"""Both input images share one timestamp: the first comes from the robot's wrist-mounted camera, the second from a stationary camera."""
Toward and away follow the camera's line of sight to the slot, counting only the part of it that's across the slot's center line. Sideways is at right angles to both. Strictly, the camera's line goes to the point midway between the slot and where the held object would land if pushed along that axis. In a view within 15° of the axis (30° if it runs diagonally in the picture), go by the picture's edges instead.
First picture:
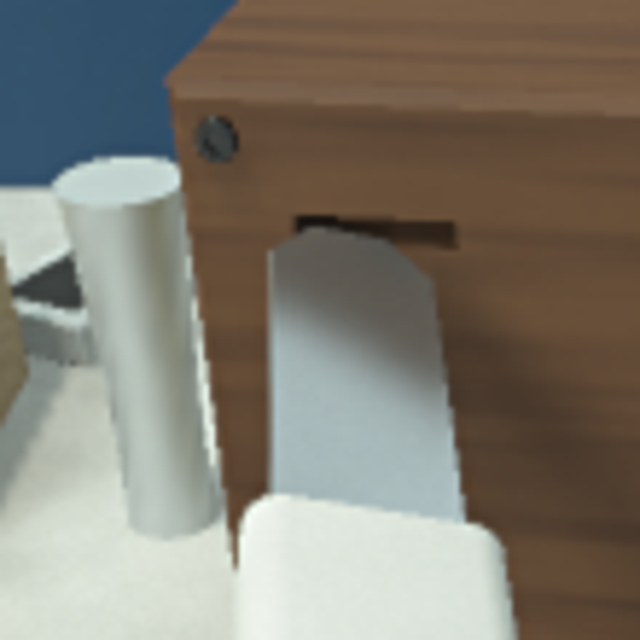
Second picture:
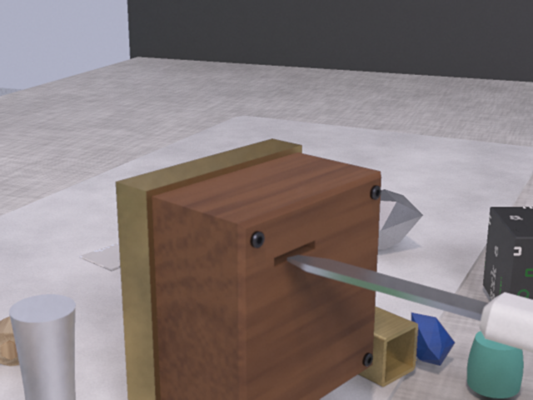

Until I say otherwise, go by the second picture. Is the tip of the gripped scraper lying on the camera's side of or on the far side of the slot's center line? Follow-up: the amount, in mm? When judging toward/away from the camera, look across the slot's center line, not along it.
2.3 mm to the camera's side
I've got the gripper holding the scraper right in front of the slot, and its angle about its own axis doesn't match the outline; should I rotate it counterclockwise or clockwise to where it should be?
Rotate it 16° counterclockwise.
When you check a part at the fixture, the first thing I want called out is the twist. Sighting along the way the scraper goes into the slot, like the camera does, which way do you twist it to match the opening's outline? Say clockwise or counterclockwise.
counterclockwise
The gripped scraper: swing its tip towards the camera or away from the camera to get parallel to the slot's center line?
away
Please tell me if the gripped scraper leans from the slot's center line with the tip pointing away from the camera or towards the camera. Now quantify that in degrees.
15° towards
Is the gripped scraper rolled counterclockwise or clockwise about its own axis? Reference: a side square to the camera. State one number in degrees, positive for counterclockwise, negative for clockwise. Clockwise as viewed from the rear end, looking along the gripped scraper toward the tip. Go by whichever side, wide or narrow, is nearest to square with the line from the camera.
11
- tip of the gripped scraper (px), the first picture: [349, 236]
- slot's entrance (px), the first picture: [375, 232]
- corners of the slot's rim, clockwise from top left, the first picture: [292, 214], [457, 222], [458, 249], [294, 241]
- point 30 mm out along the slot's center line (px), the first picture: [307, 354]
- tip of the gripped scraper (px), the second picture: [292, 257]
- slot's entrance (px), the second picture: [295, 253]
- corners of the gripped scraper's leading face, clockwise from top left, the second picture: [287, 257], [298, 255], [298, 257], [286, 260]
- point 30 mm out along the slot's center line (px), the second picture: [382, 282]
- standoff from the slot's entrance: 1.4 mm
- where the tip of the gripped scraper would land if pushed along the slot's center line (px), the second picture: [289, 256]
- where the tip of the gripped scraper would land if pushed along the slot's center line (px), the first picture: [352, 231]
